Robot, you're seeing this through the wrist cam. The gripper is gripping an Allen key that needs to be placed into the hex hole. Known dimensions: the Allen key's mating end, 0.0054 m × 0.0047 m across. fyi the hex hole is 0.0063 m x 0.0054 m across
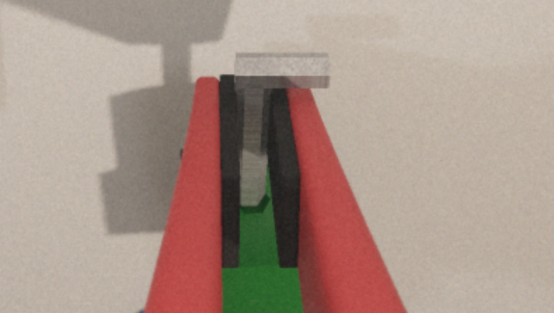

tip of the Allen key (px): [248, 194]
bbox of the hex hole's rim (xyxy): [234, 186, 269, 213]
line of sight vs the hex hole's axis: 35°
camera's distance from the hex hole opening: 16.9 cm
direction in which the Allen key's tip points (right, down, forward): [0.00, 0.69, 0.72]
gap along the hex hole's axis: 1 mm
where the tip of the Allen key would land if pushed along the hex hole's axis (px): [248, 199]
